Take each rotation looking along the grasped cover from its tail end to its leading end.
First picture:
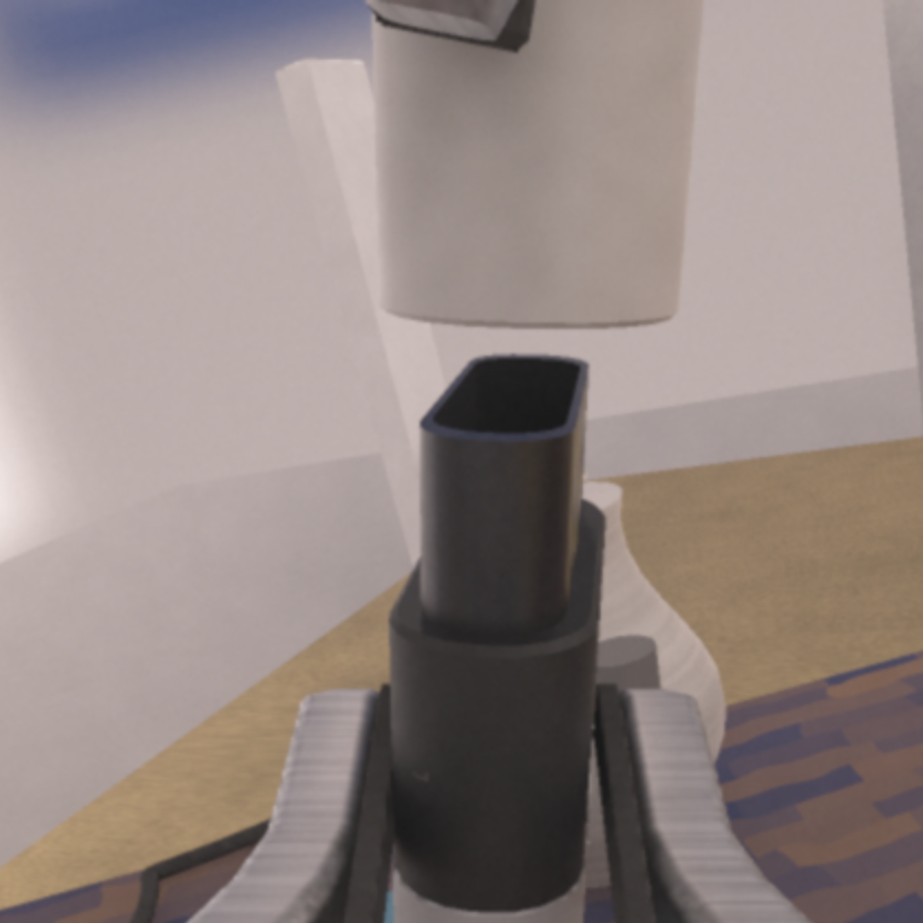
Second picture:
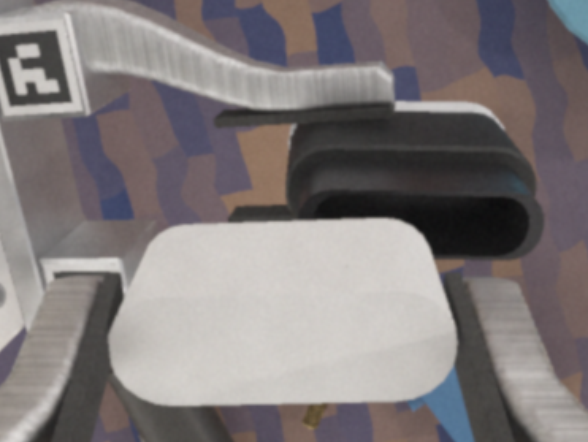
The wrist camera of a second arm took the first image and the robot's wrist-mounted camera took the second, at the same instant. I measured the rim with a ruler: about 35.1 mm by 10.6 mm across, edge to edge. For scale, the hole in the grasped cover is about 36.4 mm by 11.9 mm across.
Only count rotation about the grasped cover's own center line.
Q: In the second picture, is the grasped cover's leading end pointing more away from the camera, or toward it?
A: Away
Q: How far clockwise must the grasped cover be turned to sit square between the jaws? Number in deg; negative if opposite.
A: 3
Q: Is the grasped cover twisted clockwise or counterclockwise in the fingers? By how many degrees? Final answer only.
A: Counterclockwise, 3 deg
